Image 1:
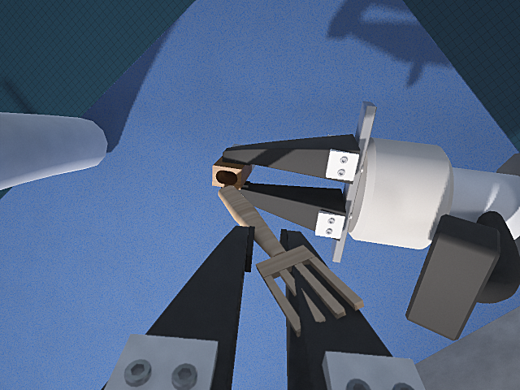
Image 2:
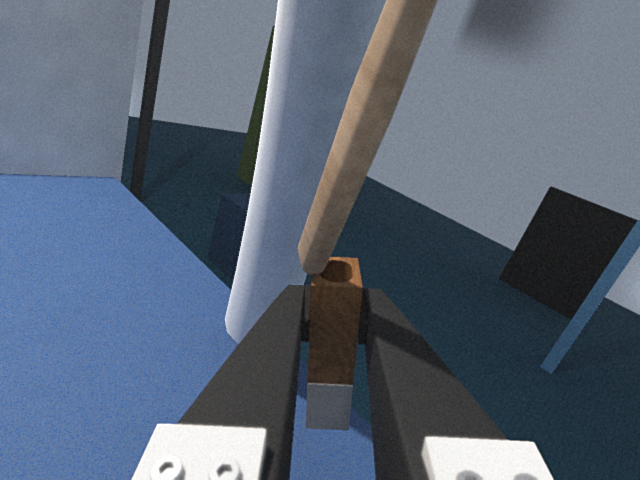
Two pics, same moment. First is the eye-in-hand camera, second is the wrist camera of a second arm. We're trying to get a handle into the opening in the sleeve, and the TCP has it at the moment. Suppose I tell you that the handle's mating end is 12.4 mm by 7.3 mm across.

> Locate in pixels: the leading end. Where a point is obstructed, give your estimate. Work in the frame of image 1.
(226, 190)
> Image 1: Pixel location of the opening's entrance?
(226, 177)
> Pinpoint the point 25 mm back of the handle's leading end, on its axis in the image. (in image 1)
(232, 199)
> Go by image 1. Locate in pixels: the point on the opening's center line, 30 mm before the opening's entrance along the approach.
(212, 195)
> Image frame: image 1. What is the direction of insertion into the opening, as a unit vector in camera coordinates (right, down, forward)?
[0.19, -0.40, 0.90]
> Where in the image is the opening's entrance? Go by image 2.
(336, 270)
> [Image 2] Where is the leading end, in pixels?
(308, 264)
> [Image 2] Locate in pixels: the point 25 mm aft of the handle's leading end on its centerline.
(330, 208)
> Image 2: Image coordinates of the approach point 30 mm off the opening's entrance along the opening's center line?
(342, 176)
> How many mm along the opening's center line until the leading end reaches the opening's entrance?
1.9 mm
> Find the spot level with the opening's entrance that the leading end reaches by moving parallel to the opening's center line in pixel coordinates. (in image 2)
(308, 270)
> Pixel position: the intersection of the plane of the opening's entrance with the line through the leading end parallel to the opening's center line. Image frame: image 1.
(226, 189)
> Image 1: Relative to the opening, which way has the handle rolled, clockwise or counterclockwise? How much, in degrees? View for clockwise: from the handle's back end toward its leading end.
21 degrees counterclockwise
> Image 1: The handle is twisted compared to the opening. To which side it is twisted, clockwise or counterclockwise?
Counterclockwise
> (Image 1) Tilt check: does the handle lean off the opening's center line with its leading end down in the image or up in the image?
down
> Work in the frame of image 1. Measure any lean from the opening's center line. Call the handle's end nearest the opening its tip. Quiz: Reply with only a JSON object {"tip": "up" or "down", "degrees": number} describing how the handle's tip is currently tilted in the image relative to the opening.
{"tip": "down", "degrees": 11}
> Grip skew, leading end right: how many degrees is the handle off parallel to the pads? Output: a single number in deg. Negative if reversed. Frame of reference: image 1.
-16
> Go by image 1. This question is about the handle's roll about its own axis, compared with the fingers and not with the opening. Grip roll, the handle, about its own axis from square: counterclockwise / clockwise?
counterclockwise
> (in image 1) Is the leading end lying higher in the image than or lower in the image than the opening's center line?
lower
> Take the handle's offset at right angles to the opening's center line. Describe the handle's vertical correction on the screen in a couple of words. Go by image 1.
Move it up
